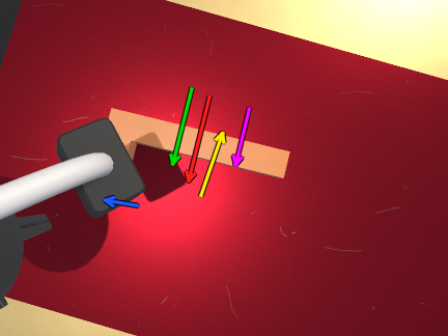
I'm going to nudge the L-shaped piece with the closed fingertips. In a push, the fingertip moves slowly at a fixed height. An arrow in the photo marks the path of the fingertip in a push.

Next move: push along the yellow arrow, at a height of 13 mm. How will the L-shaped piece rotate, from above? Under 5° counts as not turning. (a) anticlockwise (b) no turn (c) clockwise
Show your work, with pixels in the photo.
The push goes from [200, 195] to [222, 133].
In the photo, it goes mostly up.
The center of mass is at [175, 150].
The push's line passes right of the center of mass.
Pushing up, right of the center of mass, turns it counterclockwise.
Answer: a
